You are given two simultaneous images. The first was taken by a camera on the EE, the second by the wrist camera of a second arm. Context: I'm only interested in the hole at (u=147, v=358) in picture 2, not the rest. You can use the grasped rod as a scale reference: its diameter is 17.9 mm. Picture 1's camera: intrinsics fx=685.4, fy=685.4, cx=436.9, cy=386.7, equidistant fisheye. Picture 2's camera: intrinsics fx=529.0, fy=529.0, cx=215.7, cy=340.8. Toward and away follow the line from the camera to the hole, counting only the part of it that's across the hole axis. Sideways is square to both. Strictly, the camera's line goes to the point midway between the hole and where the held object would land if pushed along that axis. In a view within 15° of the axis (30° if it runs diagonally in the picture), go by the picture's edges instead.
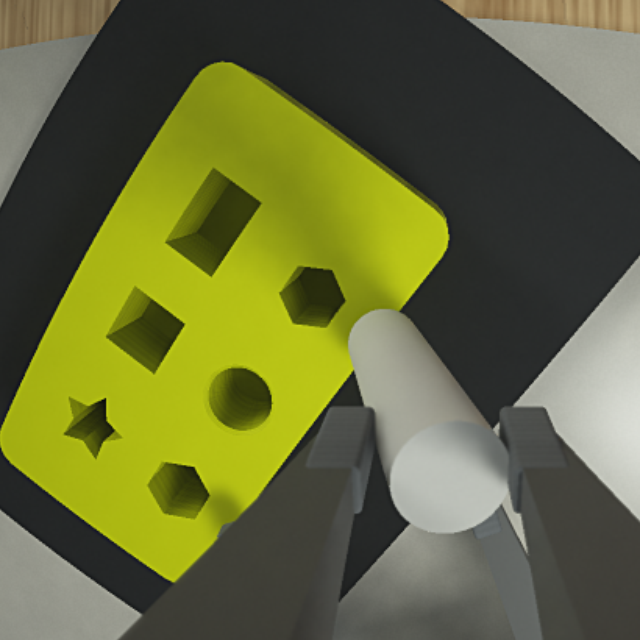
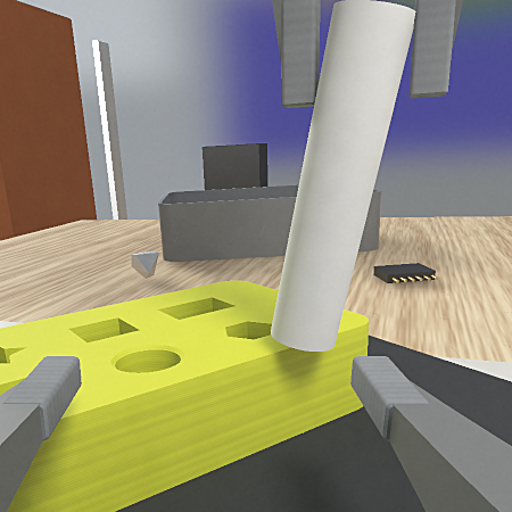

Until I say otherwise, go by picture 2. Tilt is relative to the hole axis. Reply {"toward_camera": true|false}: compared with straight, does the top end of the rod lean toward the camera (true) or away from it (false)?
{"toward_camera": true}
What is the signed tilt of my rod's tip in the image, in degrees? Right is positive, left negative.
-10.8°
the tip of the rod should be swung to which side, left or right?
right
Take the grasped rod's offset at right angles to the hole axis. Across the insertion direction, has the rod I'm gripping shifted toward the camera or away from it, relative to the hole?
It has shifted away from the camera.
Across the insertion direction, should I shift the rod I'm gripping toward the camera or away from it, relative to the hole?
I should shift it toward the camera.
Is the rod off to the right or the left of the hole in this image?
The right
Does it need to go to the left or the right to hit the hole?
left
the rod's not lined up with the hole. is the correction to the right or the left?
to the left
